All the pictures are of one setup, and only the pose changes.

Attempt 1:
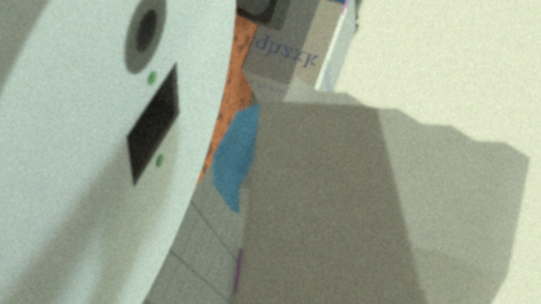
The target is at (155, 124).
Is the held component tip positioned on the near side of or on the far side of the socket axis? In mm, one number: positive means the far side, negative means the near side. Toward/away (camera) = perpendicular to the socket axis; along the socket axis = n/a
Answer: 0.0

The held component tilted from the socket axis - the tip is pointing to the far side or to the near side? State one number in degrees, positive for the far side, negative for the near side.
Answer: 0
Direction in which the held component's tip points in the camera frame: [-0.94, -0.30, 0.15]
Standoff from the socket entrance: 11.2 mm

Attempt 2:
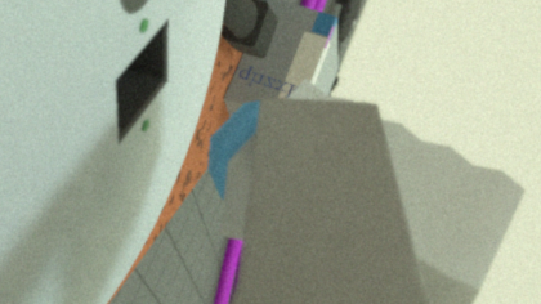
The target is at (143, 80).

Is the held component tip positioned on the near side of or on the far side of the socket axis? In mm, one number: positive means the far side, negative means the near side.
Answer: 4.1

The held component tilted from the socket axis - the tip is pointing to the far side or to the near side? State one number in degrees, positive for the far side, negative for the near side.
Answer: 6
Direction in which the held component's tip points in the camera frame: [-0.87, -0.42, 0.26]
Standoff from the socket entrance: 13.3 mm

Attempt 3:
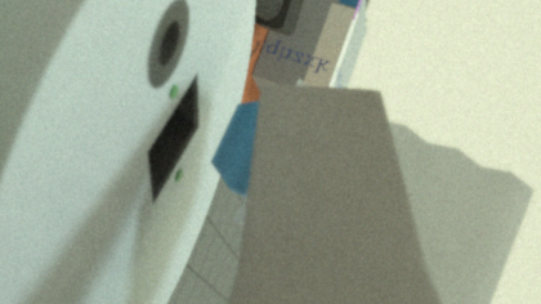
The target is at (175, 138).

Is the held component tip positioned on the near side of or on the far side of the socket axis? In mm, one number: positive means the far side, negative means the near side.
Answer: 0.9

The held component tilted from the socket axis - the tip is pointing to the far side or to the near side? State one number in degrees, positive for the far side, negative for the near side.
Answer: -7
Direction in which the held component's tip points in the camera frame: [-0.91, -0.41, 0.03]
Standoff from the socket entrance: 6.7 mm

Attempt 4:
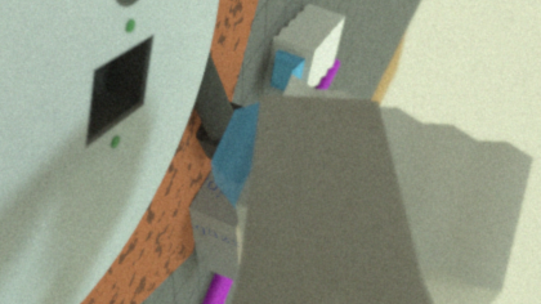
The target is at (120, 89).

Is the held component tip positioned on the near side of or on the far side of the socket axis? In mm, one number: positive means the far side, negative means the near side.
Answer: 5.2

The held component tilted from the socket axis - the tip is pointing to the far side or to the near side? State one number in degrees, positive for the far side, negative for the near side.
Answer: -2
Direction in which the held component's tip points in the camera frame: [-0.94, -0.30, 0.15]
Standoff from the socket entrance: 16.1 mm

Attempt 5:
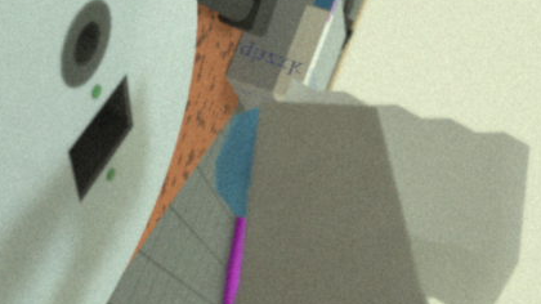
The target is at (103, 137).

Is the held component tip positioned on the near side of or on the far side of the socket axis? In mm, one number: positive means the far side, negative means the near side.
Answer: 2.9

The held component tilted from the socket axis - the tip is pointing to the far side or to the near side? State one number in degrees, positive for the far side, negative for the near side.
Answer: -3
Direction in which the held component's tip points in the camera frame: [-0.96, -0.25, 0.10]
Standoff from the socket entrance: 17.1 mm

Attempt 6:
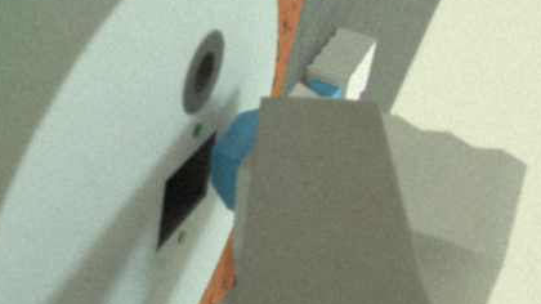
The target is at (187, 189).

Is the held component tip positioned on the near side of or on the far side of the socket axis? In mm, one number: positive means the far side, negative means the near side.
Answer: 2.9

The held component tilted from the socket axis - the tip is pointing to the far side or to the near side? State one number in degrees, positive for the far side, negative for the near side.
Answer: 1
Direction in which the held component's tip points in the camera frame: [-0.93, -0.31, 0.21]
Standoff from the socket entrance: 2.1 mm

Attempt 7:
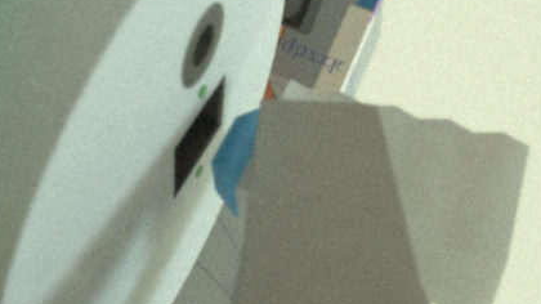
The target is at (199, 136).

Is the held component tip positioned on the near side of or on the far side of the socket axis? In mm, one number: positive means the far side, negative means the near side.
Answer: 1.5

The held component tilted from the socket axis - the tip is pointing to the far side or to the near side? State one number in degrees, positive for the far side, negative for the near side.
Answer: 5
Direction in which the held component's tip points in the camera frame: [-0.95, -0.24, 0.21]
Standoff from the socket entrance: 4.2 mm

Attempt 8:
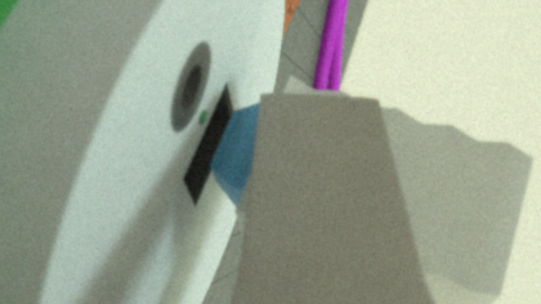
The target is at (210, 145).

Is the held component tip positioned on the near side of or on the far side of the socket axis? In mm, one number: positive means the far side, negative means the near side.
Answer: 0.2

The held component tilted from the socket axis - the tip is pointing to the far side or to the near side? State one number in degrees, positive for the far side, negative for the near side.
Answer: 0
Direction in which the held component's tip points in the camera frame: [-0.94, -0.30, 0.15]
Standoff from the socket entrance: 2.0 mm
